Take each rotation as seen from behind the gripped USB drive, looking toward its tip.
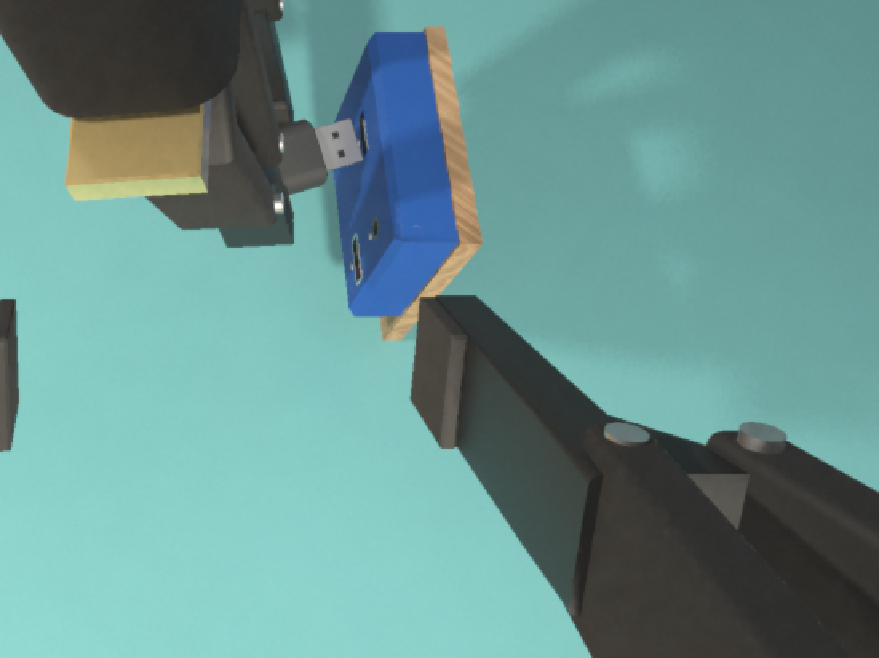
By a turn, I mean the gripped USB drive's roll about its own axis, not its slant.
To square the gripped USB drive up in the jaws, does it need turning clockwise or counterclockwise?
Counterclockwise
